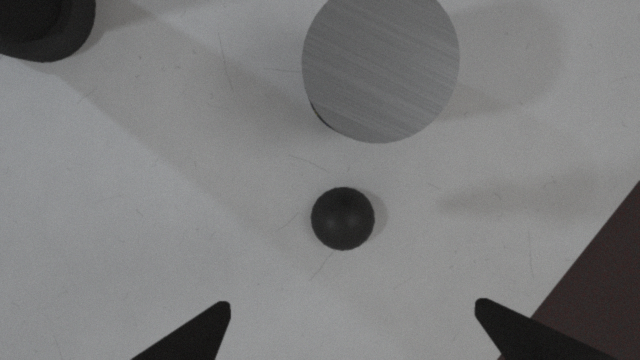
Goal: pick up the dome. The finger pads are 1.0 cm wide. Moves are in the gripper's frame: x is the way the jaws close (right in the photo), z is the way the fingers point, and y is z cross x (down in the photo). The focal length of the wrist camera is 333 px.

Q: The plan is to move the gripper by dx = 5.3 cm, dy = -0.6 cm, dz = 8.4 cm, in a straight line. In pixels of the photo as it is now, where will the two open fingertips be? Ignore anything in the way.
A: (338, 233) and (495, 231)

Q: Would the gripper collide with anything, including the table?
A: No.

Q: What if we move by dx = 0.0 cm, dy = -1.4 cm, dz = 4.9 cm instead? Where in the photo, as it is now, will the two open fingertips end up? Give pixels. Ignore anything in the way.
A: (250, 241) and (437, 239)

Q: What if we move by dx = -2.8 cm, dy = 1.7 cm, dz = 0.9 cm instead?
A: (178, 333) and (405, 330)

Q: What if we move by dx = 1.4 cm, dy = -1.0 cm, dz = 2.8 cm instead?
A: (270, 263) and (477, 261)

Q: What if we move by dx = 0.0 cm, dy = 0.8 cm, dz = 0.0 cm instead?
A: (231, 326) and (473, 323)
